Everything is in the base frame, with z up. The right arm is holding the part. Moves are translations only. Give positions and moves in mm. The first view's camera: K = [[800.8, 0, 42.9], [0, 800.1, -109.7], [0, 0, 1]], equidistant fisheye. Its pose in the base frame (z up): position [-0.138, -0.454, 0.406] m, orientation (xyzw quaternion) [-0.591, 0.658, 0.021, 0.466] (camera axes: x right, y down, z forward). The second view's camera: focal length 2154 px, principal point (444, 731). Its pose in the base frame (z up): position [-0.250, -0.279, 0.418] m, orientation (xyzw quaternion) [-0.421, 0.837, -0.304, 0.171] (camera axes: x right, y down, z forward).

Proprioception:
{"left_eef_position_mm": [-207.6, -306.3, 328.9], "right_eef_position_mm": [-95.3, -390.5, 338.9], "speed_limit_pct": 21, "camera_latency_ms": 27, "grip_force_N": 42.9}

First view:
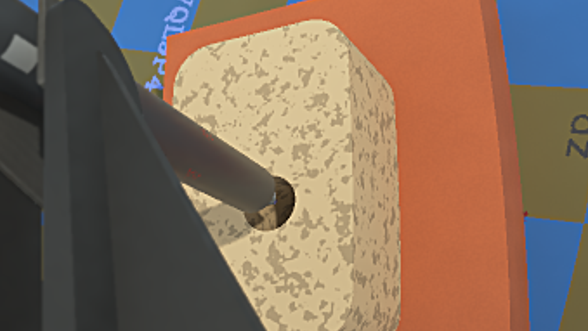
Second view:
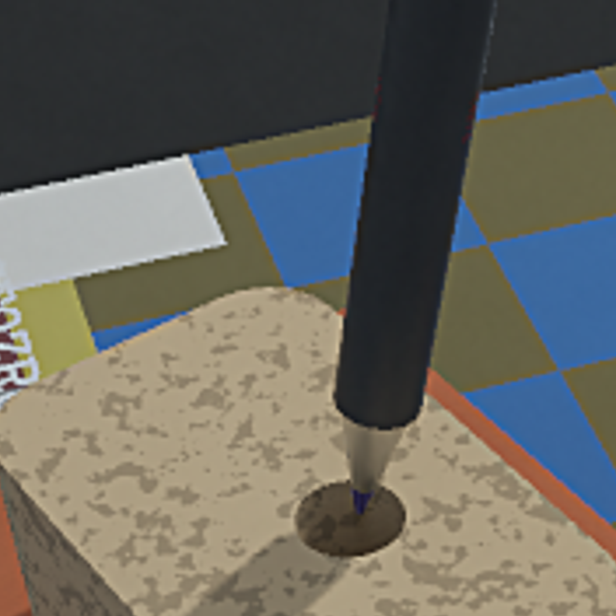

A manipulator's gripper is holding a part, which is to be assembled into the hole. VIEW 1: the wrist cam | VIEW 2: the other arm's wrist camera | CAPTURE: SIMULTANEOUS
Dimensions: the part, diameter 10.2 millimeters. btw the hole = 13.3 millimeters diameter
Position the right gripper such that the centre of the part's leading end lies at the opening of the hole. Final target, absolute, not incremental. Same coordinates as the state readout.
[-95.5, -389.0, 338.7]
